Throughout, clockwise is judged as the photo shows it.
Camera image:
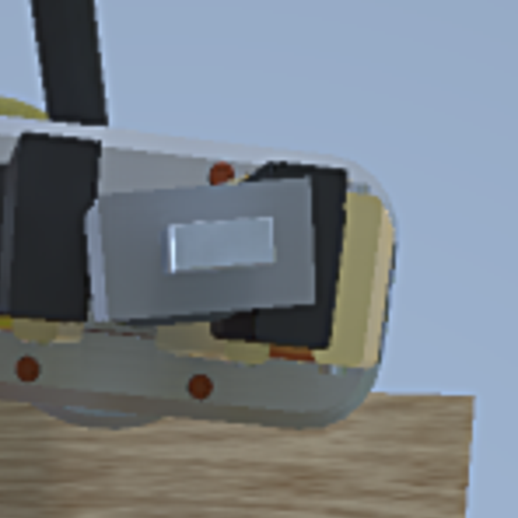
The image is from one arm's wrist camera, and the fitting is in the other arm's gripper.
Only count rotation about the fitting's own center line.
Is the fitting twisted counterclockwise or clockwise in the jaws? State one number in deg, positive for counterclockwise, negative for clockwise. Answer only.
10
